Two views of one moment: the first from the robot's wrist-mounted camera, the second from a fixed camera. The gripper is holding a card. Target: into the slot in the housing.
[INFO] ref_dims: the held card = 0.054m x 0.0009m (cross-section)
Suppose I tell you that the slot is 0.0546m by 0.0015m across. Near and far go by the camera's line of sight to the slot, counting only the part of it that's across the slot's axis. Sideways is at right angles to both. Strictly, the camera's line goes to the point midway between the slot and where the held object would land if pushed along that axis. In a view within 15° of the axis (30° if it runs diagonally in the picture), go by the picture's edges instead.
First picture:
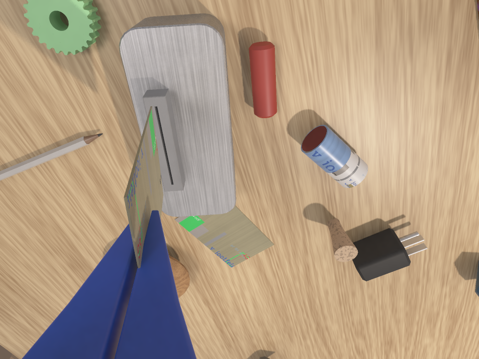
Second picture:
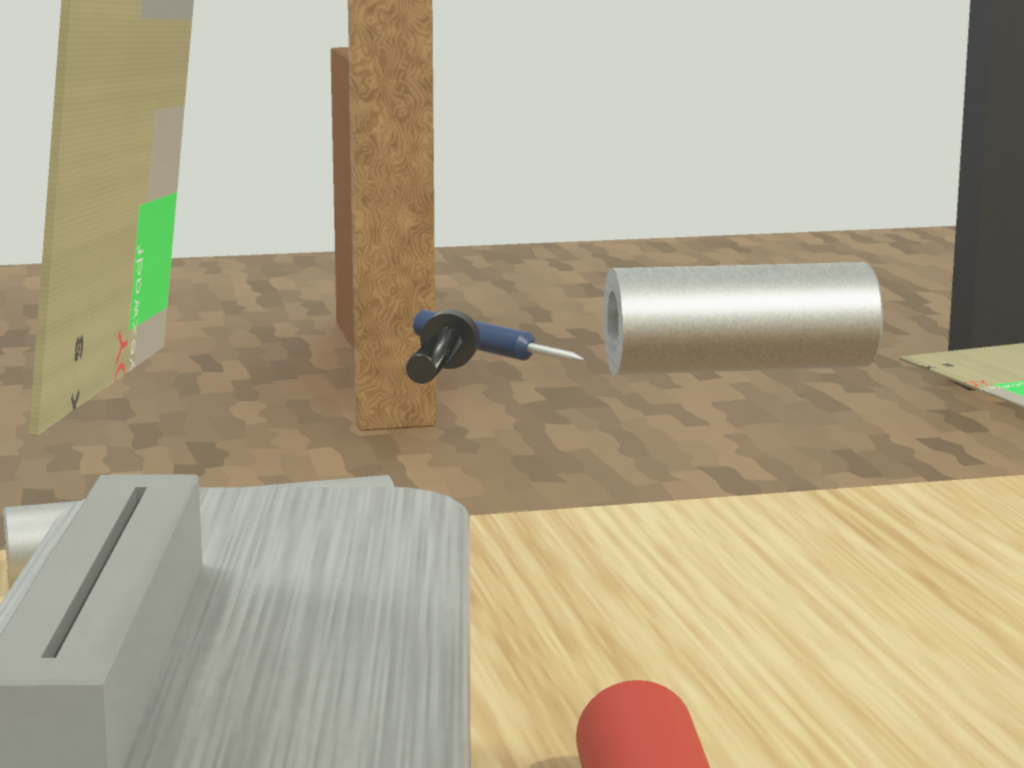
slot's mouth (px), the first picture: [164, 148]
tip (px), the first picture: [157, 153]
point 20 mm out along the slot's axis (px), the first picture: [159, 165]
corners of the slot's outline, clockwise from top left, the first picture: [154, 107], [157, 107], [173, 183], [171, 183]
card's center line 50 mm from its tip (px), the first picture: [149, 204]
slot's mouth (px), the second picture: [100, 561]
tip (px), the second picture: [104, 386]
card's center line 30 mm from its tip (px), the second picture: [126, 119]
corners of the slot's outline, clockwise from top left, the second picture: [134, 489], [146, 489], [57, 654], [42, 654]
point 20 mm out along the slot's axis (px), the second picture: [90, 388]
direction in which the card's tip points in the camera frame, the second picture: [-0.12, 0.97, 0.19]
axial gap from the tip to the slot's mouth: 18.4 mm
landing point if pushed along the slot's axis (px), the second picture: [113, 541]
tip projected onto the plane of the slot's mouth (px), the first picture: [162, 138]
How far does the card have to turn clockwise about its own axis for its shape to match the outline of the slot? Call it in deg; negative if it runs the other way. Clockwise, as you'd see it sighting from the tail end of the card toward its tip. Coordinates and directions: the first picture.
-4
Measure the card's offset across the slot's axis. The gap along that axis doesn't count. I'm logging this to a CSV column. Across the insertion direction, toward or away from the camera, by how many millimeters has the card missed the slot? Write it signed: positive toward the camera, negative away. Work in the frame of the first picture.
6.3
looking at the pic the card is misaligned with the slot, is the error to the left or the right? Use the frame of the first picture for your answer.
to the left
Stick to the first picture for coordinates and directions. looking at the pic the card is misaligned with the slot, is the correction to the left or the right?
to the right
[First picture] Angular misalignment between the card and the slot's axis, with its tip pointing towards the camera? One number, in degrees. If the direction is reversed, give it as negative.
-6
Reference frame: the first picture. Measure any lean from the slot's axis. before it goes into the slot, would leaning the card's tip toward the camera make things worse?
no
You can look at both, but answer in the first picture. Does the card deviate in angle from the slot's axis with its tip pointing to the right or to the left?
left
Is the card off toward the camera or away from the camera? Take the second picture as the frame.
away from the camera
